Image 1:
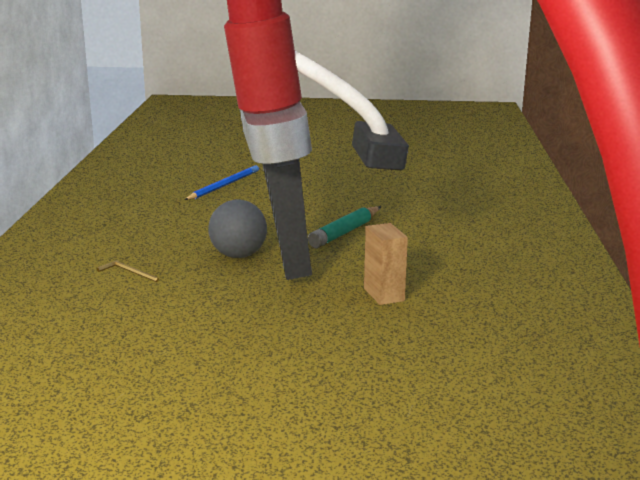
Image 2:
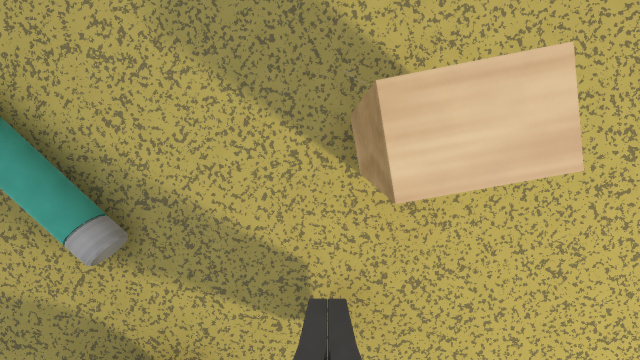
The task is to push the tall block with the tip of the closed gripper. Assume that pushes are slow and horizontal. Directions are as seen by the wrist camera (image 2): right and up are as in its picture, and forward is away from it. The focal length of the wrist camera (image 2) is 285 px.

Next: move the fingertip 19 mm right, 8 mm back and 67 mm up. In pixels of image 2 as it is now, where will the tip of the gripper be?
(380, 151)

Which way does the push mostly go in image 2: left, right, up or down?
up

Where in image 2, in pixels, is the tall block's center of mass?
(425, 133)

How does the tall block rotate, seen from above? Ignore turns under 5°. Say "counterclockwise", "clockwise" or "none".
clockwise
